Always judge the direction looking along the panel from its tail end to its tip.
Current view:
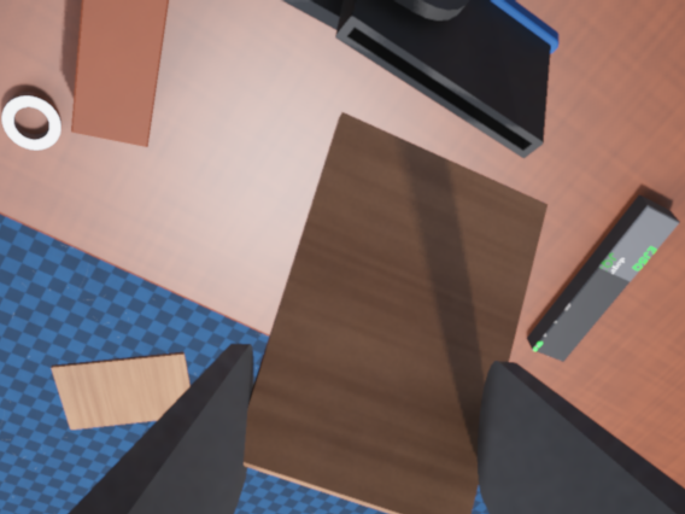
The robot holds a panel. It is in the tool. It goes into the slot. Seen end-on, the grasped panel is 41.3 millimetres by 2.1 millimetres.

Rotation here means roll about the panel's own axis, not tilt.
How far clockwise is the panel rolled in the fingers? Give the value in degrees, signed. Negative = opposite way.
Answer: 15
